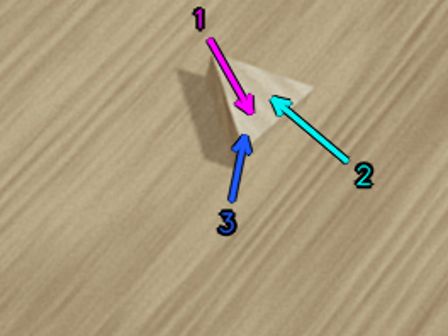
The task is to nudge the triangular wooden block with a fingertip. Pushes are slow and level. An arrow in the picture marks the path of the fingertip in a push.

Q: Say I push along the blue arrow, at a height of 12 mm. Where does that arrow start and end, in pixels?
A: From [231, 199] to [244, 137]

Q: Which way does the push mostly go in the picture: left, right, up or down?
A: up

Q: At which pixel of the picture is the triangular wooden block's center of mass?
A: [251, 107]

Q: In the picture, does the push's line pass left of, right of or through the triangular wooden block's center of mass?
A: Through it

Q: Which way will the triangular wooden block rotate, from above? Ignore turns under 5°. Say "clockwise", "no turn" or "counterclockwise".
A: no turn
